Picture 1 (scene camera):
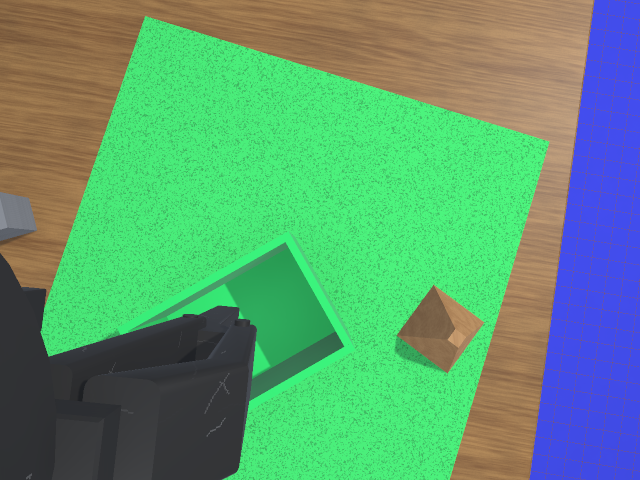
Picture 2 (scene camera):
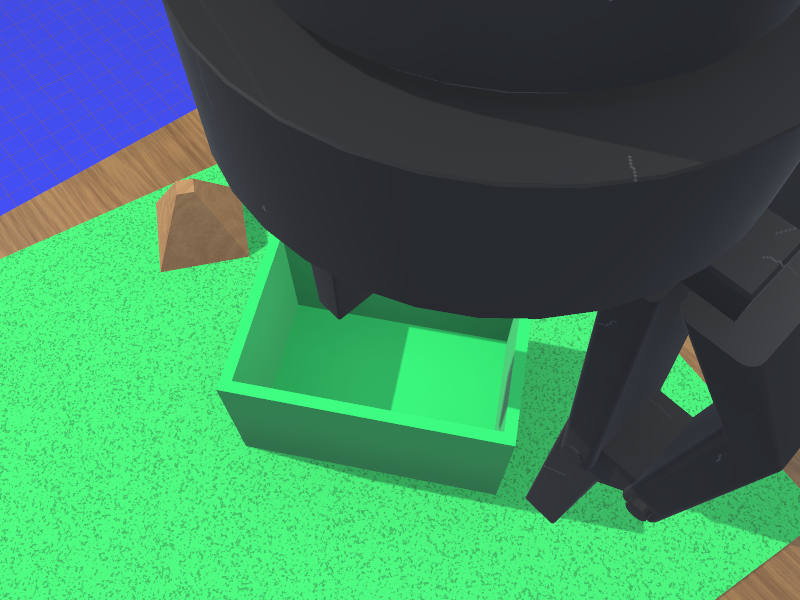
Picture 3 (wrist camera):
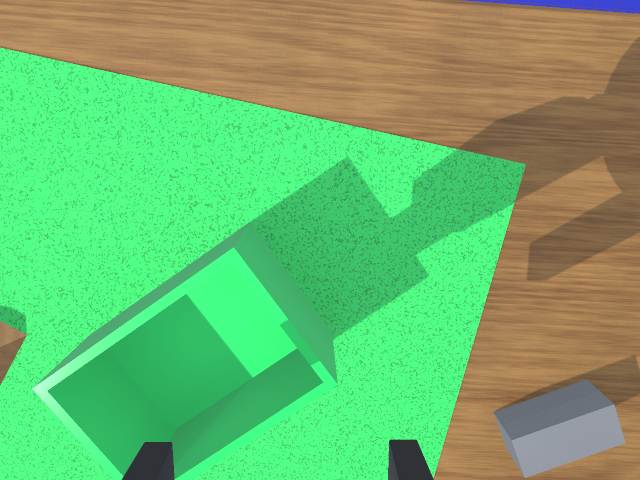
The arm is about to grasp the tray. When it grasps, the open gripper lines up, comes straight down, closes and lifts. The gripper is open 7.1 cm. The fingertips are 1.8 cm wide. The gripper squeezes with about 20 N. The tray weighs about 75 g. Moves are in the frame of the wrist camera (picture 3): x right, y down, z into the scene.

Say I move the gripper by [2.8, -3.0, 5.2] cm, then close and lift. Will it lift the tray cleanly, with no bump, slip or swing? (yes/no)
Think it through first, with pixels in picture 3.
Open fingertips: [271, 343] and [436, 341]
Their height above the table: 3.0 cm
Way in: clear.
The fingers overlap it by 2.4 cm from their tips.
Width at the pads: 1.3 cm
Once gripped, the pads press on it about 15° from head-on.
Weight: about 75 g
Center of mass: [202, 352], 5.2 cm horizontally from the middle of where it's gripped
The pads can hold that.
Answer: yes

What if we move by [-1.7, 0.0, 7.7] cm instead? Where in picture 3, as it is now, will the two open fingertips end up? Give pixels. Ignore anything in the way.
[182, 396] and [331, 395]
